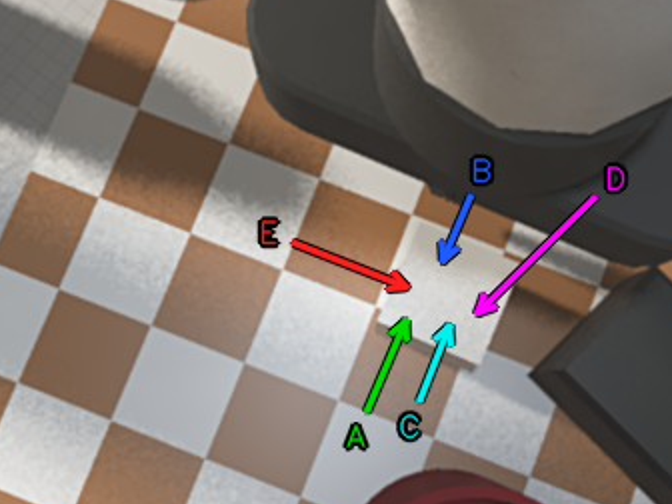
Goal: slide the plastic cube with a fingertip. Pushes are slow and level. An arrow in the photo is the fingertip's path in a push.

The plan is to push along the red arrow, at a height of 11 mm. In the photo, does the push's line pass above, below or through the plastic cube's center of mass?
Through it

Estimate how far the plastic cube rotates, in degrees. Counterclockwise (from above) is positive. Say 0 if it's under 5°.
0
